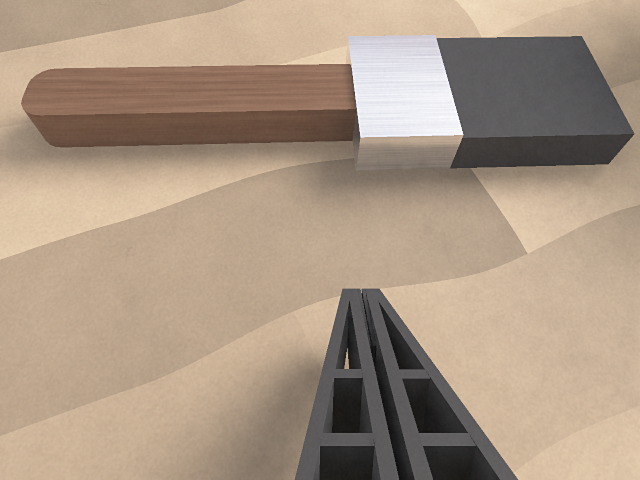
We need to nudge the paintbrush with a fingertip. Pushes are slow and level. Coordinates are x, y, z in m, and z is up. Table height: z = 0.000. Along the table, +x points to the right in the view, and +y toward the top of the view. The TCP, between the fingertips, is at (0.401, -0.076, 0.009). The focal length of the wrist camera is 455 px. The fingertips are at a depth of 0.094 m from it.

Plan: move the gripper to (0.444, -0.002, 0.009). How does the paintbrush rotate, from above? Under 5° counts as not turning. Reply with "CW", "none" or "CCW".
CCW

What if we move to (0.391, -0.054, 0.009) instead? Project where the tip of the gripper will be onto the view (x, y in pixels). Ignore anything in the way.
(313, 221)

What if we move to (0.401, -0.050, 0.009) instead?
(354, 206)
